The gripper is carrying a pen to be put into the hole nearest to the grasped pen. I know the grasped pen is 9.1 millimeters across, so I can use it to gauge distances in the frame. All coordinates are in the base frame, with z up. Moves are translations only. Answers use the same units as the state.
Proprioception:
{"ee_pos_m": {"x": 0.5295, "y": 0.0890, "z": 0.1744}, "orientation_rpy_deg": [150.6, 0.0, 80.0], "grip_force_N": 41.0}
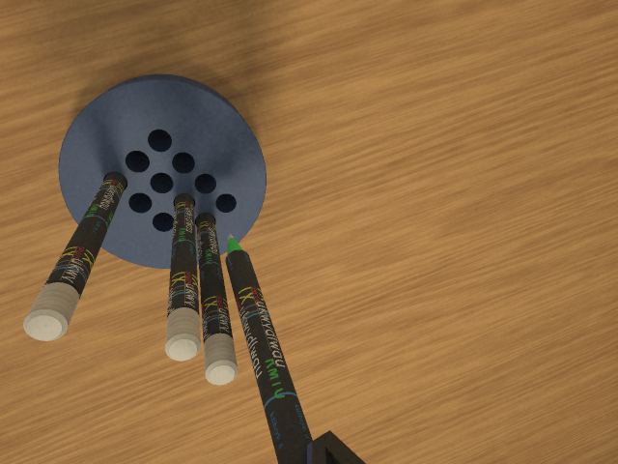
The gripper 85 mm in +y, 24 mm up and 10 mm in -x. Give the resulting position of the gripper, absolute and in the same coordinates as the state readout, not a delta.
{"x": 0.5195, "y": 0.1740, "z": 0.1984}
